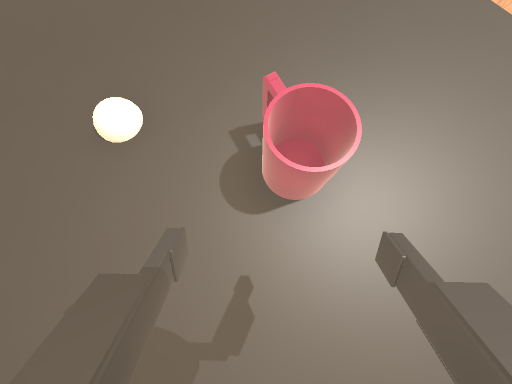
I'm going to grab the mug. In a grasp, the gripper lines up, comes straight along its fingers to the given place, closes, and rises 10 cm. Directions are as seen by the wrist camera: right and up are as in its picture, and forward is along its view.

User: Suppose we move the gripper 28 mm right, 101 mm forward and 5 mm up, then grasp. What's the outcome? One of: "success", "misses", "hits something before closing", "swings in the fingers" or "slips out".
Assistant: misses

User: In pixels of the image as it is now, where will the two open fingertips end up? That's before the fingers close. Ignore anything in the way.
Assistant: (252, 211) and (351, 213)

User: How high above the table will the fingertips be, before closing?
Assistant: 46 mm

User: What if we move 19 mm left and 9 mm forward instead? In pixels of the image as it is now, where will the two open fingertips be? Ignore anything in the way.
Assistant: (152, 237) and (328, 241)

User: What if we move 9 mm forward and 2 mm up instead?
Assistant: (192, 233) and (369, 237)

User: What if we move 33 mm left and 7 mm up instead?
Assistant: (114, 224) and (304, 228)

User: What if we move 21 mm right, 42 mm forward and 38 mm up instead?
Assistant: (239, 166) and (378, 168)

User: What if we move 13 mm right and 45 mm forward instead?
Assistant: (228, 226) and (363, 229)

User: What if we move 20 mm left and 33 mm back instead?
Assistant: (93, 263) and (367, 269)

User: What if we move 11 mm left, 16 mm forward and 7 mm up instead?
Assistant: (175, 221) and (340, 224)
